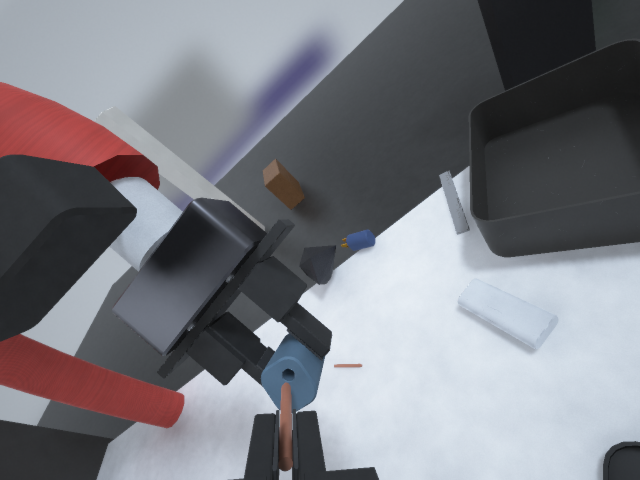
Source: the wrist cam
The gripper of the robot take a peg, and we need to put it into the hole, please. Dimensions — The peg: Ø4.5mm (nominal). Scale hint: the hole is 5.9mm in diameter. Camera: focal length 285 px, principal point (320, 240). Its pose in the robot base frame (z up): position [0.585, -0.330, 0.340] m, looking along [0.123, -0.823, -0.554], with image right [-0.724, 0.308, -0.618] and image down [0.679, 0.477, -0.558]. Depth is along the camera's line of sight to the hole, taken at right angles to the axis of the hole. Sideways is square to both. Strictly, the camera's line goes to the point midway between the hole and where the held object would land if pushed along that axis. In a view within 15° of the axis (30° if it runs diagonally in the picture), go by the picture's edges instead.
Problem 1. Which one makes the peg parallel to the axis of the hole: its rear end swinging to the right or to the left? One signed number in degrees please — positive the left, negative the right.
12
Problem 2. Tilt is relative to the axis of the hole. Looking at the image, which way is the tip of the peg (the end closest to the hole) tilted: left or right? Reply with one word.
left
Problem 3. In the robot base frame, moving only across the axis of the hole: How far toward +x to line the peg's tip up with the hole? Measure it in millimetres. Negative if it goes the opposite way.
-2.9
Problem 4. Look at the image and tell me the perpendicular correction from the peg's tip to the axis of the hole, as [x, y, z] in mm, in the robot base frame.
[-2.9, -1.3, 1.7]
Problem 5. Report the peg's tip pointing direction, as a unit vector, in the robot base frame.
[0.19, -0.87, -0.46]
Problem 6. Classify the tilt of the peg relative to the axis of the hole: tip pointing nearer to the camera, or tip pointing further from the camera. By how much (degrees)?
further, 7 deg
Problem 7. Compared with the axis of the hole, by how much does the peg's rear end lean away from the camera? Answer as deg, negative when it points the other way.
-7
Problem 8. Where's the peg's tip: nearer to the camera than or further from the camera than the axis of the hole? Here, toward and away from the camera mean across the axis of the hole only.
further
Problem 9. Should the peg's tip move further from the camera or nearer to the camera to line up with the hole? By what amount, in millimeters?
nearer, 3.5 mm
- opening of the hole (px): (288, 375)
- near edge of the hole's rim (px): (290, 370)
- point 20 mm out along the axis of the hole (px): (277, 401)
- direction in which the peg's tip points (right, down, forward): [-0.11, -0.03, 0.99]
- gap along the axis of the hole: 2.1 mm
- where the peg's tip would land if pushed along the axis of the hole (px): (287, 382)
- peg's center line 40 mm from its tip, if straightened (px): (256, 453)
